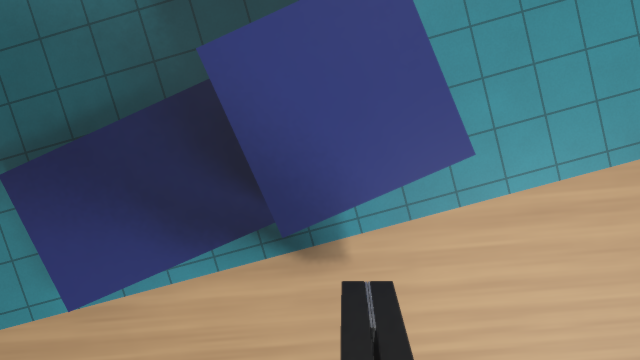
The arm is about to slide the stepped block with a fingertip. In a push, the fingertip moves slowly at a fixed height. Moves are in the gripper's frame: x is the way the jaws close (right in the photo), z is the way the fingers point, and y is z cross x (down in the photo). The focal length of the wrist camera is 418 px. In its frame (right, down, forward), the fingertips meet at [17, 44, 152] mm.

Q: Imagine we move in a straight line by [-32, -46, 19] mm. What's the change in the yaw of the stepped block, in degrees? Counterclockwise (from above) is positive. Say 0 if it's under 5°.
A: -19

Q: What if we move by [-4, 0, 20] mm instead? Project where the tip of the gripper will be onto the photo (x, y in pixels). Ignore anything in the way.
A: [352, 264]

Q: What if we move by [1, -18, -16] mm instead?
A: [377, 292]

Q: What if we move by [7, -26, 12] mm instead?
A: [387, 221]
